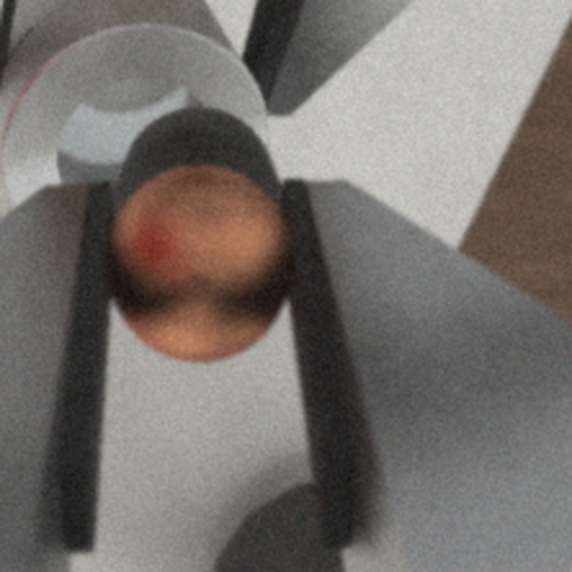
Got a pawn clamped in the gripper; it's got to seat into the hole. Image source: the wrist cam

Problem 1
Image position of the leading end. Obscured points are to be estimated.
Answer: (198, 184)
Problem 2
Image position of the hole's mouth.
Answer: (137, 152)
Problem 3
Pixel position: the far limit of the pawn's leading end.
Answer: (222, 255)
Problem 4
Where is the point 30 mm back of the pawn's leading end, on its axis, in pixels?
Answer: (199, 262)
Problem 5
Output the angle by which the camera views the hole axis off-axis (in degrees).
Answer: 30°
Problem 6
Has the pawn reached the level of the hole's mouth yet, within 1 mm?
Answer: No
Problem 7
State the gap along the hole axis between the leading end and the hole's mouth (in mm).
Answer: 9.8 mm
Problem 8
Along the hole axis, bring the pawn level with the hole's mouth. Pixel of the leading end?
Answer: (178, 138)
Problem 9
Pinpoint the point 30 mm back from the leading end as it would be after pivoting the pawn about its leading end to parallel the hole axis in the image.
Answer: (283, 385)
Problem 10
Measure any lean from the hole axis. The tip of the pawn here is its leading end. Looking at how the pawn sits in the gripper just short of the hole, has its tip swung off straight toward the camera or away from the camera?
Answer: Its tip has swung 22° away from the camera.
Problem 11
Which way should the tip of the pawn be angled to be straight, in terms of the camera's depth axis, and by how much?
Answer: Toward the camera, 22°
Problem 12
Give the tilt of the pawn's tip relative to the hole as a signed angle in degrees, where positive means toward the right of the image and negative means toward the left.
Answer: +5°
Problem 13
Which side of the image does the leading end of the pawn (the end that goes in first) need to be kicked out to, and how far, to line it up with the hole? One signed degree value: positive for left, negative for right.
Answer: 5°
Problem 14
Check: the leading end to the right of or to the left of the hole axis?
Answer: Right
